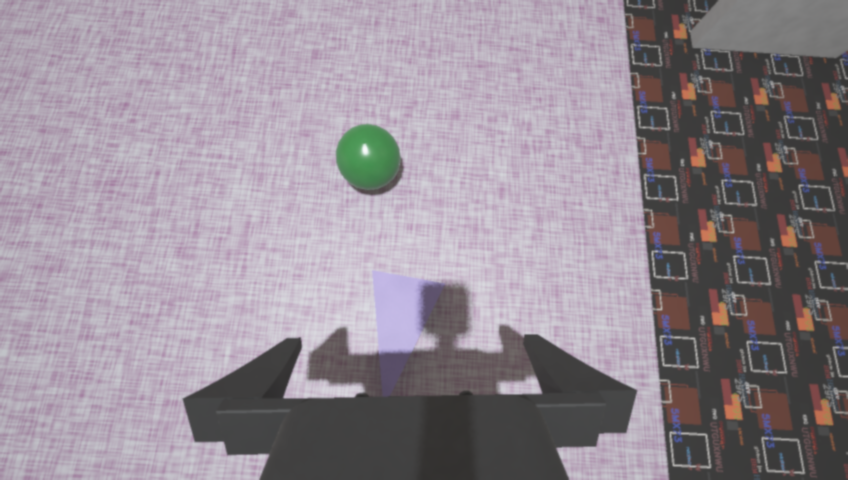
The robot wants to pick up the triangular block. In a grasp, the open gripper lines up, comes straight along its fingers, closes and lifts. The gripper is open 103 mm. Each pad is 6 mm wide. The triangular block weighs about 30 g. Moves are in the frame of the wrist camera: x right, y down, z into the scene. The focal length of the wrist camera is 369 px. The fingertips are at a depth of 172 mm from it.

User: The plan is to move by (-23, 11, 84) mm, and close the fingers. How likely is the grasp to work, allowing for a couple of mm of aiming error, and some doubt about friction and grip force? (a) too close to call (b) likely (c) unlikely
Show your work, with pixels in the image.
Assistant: Open fingertips: (308, 323) and (457, 321)
Their height above the table: 10 mm
Way in: clear.
The fingers overlap it by 8 mm from their tips.
Width at the pads: 33 mm
Once gripped, the pads press on it about 15° from head-on.
Weight: about 30 g
Center of mass: (401, 318)
The pads can hold that.
Answer: b

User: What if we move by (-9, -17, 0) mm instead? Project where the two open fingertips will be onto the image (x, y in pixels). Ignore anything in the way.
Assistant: (281, 304) and (503, 301)
